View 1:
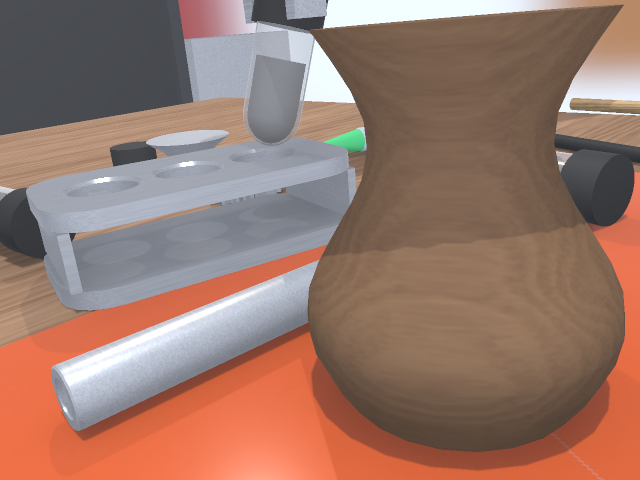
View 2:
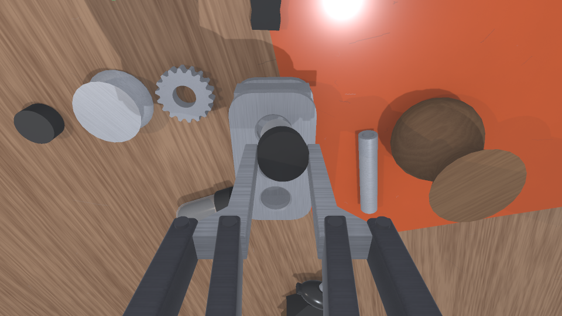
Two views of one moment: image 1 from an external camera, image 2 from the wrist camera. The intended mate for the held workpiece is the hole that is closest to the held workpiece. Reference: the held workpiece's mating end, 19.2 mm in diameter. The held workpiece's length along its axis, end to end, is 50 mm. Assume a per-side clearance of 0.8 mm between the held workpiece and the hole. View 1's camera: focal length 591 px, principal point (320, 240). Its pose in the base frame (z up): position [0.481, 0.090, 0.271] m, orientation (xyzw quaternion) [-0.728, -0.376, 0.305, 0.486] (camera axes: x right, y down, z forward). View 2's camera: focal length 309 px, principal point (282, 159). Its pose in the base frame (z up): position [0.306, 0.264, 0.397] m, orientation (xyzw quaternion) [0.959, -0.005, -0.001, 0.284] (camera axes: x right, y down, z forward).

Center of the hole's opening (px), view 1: (262, 154)
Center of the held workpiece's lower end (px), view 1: (267, 144)
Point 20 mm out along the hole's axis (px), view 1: (255, 94)
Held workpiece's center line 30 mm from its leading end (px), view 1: (282, 52)
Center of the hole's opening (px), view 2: (273, 131)
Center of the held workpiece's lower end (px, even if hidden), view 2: (276, 132)
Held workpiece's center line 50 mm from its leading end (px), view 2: (283, 157)
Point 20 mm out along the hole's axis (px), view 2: (272, 148)
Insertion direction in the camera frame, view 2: [0.00, -0.54, 0.84]
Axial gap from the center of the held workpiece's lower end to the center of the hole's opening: 3 mm
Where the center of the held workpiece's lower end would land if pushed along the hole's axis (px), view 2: (276, 129)
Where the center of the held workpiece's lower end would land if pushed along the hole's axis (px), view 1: (268, 154)
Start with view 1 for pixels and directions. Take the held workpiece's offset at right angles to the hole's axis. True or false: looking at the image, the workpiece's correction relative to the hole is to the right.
False
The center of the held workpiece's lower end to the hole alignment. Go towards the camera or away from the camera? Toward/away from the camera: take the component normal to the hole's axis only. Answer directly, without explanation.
Away
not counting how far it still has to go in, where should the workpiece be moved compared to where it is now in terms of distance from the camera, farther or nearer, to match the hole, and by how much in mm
farther, 1 mm
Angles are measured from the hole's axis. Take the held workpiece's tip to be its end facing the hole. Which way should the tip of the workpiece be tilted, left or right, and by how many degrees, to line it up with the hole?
Right, 15.8 degrees
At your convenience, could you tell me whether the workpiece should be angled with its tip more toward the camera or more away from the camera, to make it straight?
Away
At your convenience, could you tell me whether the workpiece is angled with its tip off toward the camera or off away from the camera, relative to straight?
Toward
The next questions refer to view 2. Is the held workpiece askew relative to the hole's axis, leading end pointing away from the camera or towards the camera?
Away
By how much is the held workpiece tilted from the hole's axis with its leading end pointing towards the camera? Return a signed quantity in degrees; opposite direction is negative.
-15.5
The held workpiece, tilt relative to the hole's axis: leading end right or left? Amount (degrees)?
Left, 3.8°
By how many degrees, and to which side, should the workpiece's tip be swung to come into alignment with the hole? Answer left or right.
3.8 degrees, right
